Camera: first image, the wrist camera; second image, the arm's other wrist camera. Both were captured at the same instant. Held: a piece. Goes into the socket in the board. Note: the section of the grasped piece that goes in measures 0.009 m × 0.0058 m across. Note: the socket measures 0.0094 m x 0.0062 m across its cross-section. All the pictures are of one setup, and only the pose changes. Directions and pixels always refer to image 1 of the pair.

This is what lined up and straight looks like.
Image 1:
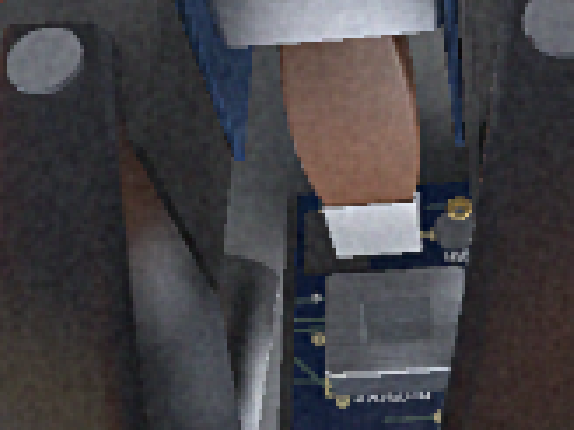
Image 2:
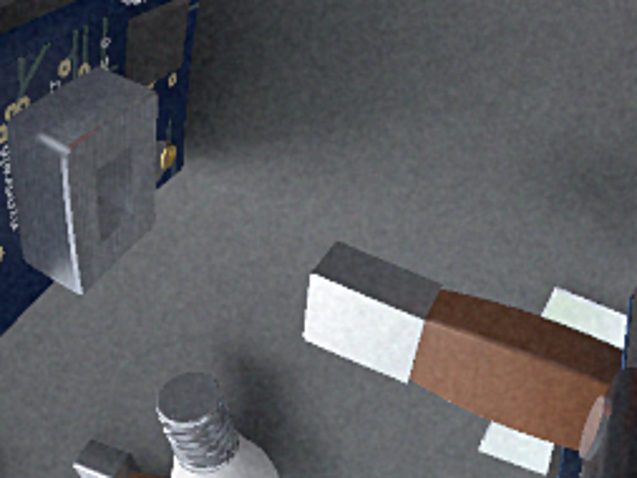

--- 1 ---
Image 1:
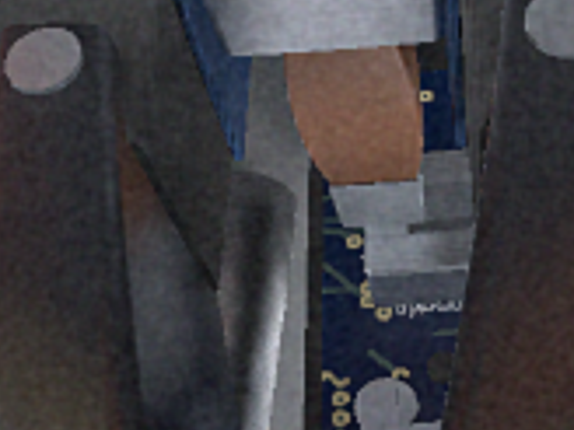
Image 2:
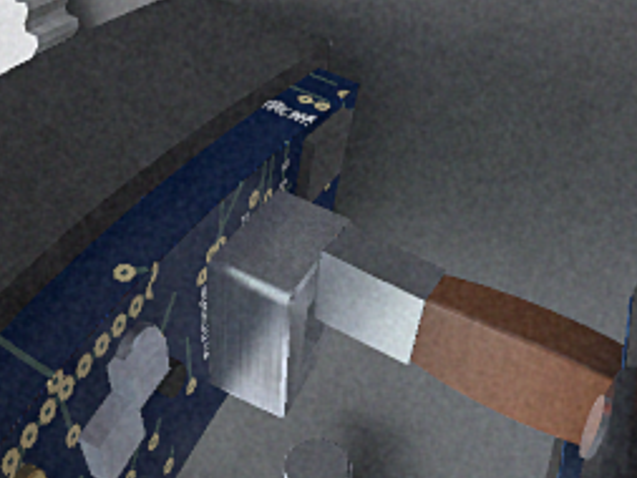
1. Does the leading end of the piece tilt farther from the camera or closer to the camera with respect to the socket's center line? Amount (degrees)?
6 degrees farther
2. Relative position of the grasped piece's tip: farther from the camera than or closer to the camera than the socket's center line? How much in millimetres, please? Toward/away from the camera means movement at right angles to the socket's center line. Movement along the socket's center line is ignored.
1.2 mm farther
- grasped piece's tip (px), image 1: (383, 203)
